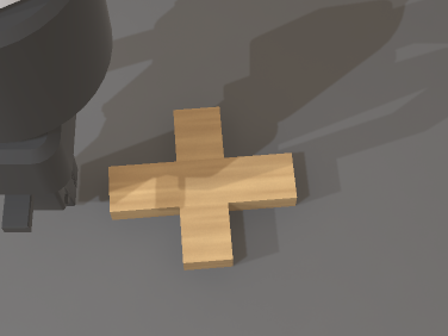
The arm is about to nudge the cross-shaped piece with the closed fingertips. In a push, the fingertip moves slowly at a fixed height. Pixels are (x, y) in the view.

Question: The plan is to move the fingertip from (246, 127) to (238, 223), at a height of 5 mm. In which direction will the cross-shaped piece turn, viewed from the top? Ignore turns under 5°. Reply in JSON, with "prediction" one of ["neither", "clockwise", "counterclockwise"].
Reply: {"prediction": "clockwise"}
